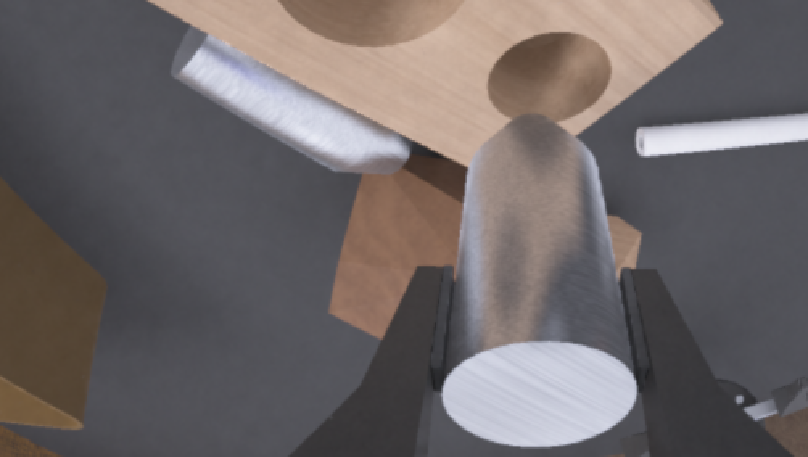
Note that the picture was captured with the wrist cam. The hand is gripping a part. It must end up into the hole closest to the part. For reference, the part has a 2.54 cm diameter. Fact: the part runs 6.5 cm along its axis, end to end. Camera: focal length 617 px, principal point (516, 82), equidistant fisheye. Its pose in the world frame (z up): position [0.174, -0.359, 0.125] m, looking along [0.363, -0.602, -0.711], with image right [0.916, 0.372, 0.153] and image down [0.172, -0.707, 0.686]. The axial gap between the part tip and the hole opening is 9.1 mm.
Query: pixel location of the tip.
(531, 140)

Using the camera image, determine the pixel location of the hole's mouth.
(550, 81)

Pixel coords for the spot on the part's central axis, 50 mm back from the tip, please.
(537, 317)

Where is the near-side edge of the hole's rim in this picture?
(539, 34)

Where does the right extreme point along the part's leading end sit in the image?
(561, 134)

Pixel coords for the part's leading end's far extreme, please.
(537, 165)

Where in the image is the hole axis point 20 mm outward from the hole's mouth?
(569, 152)

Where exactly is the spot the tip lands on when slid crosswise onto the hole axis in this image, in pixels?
(558, 111)

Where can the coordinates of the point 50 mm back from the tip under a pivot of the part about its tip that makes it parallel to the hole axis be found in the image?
(581, 361)

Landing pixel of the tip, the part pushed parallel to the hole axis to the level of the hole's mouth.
(524, 109)

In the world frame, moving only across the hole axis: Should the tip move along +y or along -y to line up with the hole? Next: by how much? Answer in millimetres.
+y, 9.4 mm

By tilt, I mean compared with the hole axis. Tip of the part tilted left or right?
Right

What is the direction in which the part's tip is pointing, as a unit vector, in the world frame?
[0.25, -0.22, -0.94]

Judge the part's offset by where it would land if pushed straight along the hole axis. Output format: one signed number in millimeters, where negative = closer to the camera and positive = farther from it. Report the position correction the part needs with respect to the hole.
-6.7

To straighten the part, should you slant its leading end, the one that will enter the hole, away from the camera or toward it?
toward

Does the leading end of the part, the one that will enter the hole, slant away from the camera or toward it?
away

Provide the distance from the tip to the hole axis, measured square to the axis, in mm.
9.7 mm
